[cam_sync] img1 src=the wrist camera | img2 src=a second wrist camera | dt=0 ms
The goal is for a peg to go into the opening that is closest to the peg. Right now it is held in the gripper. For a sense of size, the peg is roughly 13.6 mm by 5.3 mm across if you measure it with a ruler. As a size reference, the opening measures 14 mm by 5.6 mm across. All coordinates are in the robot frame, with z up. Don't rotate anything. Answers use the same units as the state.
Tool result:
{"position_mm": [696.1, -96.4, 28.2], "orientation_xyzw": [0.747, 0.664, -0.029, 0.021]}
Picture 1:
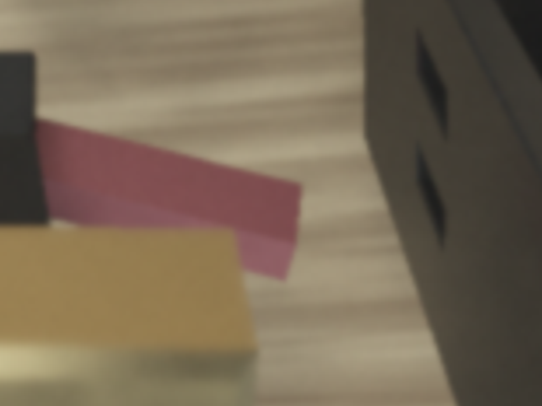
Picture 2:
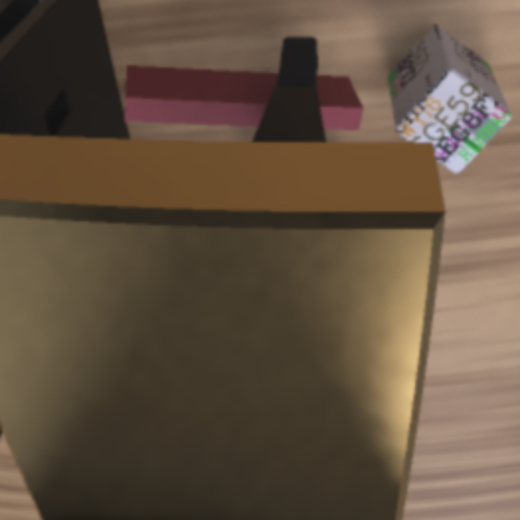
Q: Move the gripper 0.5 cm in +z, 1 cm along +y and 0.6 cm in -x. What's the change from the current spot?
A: [-6.0, 10.0, 5.0]
